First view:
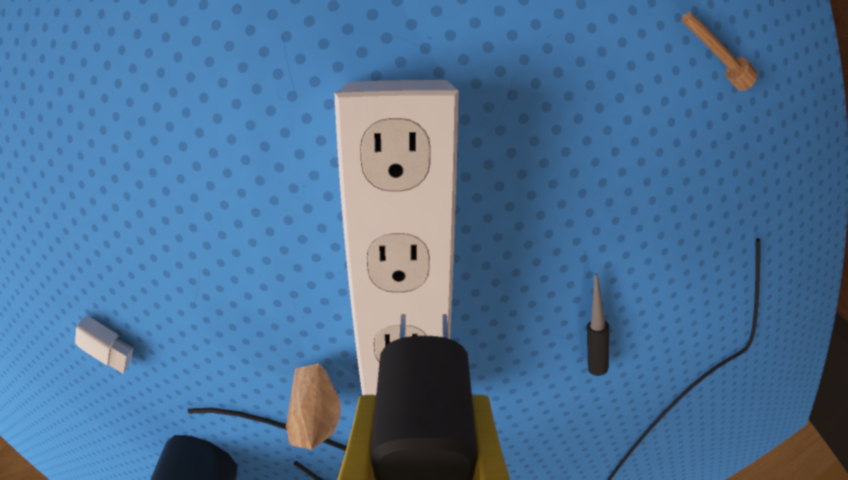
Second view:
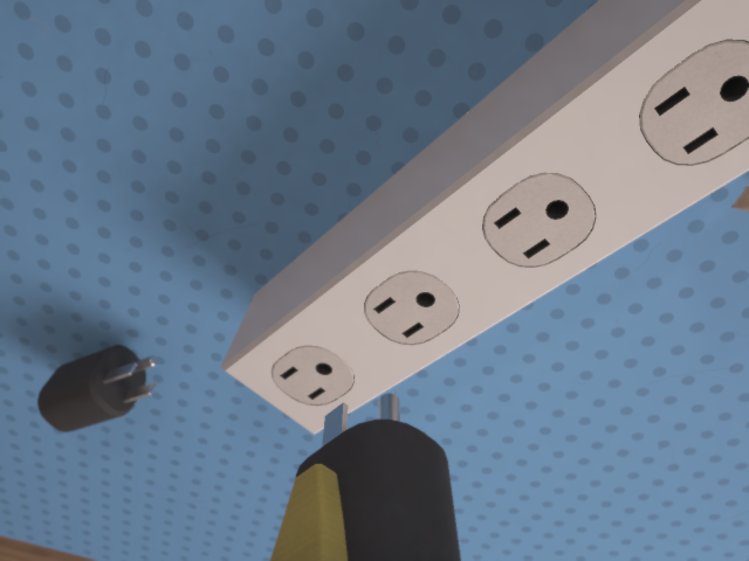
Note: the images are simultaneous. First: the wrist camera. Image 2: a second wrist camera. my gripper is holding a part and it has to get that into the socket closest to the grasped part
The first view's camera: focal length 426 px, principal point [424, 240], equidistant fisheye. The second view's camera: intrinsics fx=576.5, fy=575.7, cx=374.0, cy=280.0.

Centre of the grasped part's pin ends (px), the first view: [423, 331]
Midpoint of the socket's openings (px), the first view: [398, 263]
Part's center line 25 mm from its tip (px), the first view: [423, 394]
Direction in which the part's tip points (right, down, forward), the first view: [0.00, -0.55, 0.84]
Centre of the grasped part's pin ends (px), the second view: [371, 412]
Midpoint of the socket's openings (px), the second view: [411, 309]
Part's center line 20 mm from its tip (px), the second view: [370, 484]
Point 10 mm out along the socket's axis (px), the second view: [408, 331]
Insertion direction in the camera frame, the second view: [0.12, -0.58, 0.80]
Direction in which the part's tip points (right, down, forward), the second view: [0.00, -0.55, 0.84]
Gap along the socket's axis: 46 mm
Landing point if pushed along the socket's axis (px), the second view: [389, 294]
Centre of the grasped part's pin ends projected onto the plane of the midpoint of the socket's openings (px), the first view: [418, 261]

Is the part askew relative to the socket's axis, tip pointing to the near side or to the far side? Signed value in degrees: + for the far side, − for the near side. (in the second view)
3

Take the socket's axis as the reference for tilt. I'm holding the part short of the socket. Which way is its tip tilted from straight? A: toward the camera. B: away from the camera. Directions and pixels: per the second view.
B

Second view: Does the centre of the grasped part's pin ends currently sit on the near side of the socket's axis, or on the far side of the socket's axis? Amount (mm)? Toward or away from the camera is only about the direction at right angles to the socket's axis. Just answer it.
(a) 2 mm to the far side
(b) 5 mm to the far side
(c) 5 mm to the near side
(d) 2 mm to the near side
c

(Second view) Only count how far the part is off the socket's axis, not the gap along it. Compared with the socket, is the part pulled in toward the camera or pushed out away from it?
Pulled in

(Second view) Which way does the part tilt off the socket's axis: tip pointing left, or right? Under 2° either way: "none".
Left

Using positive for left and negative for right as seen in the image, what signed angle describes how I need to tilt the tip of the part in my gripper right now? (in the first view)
3°

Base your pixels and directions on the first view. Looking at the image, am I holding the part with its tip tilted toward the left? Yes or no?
No
